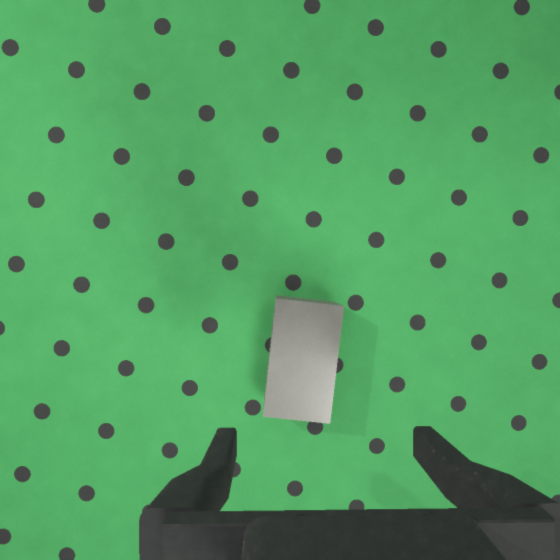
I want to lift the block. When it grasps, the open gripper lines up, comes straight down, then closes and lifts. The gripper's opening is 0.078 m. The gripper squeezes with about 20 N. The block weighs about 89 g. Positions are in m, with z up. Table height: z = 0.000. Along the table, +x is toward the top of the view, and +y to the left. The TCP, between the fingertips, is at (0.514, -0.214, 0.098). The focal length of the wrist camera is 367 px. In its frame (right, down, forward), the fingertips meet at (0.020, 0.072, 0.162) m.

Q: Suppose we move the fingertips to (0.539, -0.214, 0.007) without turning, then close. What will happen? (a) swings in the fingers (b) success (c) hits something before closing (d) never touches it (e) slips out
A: b

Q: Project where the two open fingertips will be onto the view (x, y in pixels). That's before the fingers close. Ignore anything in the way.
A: (249, 344) and (362, 344)

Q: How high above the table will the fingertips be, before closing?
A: 0.007 m

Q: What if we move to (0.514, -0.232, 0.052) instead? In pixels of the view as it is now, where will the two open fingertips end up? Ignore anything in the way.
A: (275, 404) and (412, 403)

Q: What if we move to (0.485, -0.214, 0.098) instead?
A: (237, 509) and (412, 507)

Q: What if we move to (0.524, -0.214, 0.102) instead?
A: (235, 424) and (417, 423)

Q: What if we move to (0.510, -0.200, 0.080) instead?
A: (211, 434) and (370, 432)

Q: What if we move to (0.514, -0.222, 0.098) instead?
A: (255, 443) and (431, 442)

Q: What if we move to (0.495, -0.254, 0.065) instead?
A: (317, 447) and (461, 446)

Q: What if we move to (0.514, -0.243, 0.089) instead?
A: (301, 433) and (466, 432)
